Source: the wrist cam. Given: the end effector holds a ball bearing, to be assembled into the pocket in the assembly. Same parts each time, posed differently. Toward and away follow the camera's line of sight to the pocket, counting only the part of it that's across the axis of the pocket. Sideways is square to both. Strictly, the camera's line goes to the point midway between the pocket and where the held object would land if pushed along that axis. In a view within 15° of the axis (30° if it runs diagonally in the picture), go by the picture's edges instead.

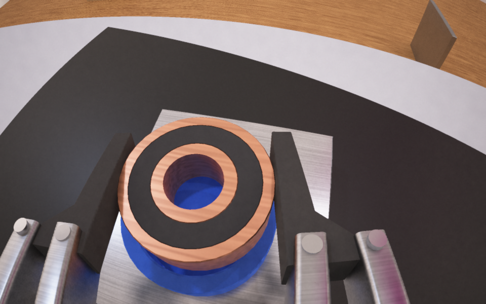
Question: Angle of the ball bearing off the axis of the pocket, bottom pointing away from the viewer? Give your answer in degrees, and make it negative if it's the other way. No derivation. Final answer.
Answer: 0
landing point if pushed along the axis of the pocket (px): [204, 212]
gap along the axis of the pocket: 11.1 mm

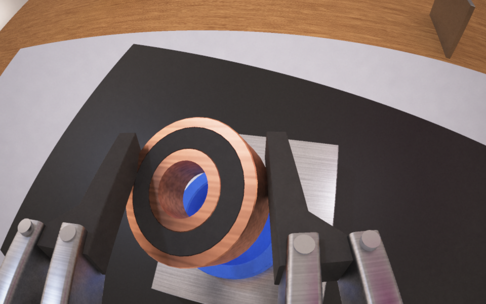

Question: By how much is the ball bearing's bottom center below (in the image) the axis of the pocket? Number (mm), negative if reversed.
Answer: +4.0

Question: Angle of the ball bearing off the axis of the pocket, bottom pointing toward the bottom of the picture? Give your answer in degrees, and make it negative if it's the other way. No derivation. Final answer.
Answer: -8
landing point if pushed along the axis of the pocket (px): [228, 226]
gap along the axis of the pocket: 44.8 mm

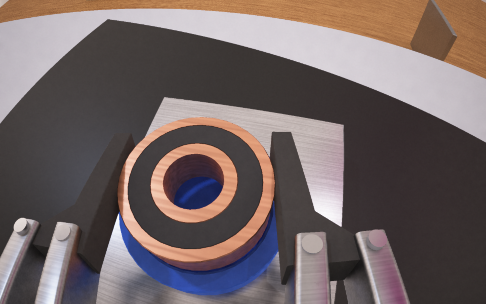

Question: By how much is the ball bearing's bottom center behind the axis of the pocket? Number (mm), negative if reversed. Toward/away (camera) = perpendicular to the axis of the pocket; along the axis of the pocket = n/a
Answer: +0.1

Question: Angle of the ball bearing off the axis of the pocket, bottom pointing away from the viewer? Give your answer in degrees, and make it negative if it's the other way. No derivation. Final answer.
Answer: 0
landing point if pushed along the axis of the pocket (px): [200, 202]
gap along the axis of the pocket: 1.8 mm
